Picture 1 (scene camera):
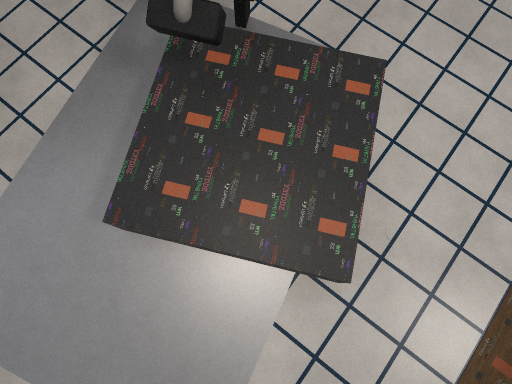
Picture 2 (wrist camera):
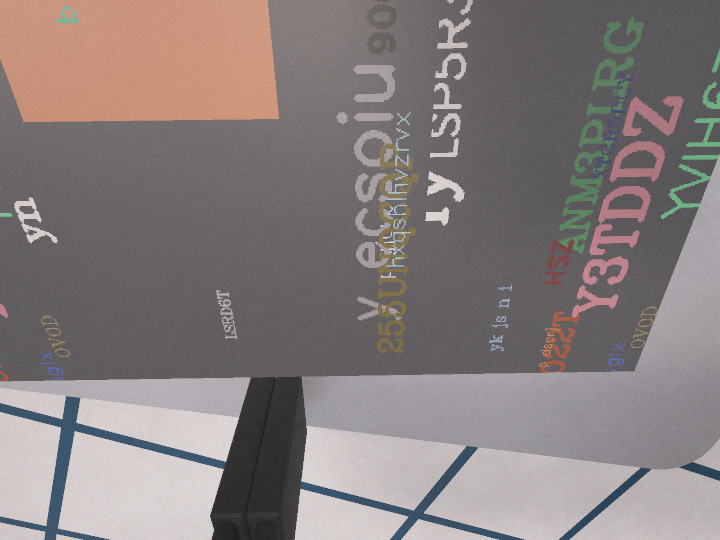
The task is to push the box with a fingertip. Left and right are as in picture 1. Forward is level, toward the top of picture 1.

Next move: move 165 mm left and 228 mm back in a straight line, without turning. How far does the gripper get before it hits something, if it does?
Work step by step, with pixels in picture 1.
Path of the gripper's tip: [242, 20] to [70, 214]
Height above the table: 5 mm to 5 mm
After 39 mm, a finger hits the box at [212, 24].
Answer: About 39 mm
